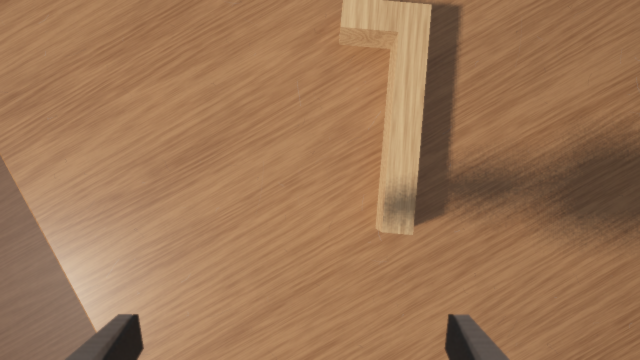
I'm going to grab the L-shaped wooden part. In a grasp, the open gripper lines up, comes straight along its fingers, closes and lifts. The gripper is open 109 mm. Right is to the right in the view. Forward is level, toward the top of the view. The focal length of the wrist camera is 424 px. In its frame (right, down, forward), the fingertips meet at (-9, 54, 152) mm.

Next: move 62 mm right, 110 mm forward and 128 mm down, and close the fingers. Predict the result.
It's held firmly, and lifts cleanly.

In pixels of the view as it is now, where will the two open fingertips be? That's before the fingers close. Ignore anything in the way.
(317, 104) and (480, 103)
